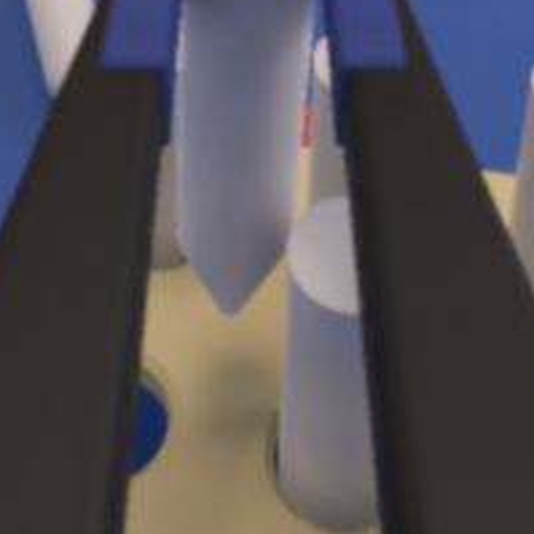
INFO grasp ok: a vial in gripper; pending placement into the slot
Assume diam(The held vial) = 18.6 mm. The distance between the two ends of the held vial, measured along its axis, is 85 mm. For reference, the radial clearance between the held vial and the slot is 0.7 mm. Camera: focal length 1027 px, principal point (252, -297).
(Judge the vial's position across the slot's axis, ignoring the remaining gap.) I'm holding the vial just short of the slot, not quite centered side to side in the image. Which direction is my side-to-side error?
Rightward.
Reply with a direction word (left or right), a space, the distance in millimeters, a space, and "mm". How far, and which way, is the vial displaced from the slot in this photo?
right 20 mm
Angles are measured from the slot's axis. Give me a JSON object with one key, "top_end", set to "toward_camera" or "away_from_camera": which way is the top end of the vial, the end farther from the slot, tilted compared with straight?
{"top_end": "away_from_camera"}
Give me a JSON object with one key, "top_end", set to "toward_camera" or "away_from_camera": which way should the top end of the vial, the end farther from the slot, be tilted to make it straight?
{"top_end": "toward_camera"}
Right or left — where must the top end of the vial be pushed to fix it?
It must be pushed to the left.
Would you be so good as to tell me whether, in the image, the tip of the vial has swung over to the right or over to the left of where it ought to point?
It has swung 2° over to the left.
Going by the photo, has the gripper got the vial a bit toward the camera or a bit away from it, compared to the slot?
A bit away from the camera, 3 mm.
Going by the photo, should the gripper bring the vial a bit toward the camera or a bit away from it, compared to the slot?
A bit toward the camera, 3 mm.
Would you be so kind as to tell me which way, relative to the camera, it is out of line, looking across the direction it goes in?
Away from the camera
